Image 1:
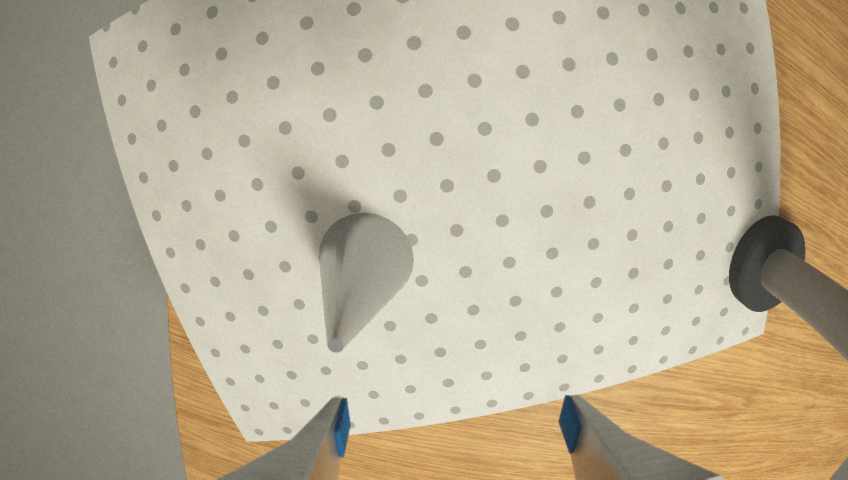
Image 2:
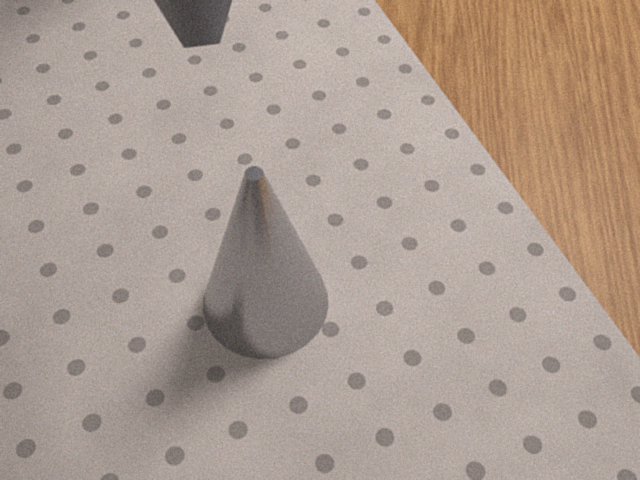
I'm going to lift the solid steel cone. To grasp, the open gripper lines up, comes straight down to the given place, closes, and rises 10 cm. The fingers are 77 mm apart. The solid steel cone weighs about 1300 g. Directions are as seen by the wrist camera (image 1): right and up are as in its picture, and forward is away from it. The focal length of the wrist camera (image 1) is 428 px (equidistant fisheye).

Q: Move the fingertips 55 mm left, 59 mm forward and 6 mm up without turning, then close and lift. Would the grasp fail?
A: Yes.
